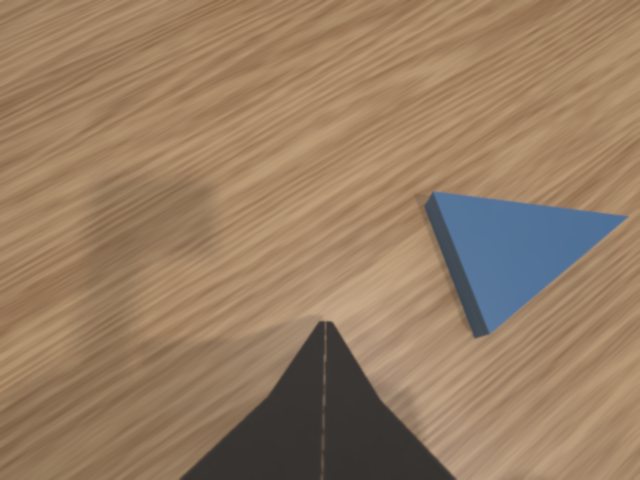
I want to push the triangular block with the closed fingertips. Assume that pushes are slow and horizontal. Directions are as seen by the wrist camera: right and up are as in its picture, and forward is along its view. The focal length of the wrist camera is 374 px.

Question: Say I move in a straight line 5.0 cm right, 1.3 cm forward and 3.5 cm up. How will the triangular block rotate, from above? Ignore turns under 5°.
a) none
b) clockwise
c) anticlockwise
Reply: b

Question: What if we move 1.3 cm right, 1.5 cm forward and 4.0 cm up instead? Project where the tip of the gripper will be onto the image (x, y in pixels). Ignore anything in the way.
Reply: (358, 210)

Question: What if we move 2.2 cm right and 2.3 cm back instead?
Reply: (407, 346)

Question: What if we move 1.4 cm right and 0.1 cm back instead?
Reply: (369, 327)
